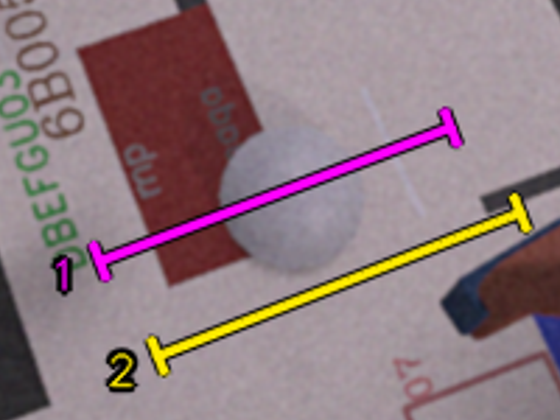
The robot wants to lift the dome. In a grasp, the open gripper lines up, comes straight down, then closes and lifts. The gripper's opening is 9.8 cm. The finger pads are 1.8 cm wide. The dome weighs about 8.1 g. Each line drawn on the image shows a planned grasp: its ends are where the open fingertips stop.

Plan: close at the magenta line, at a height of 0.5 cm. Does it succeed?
Yes.
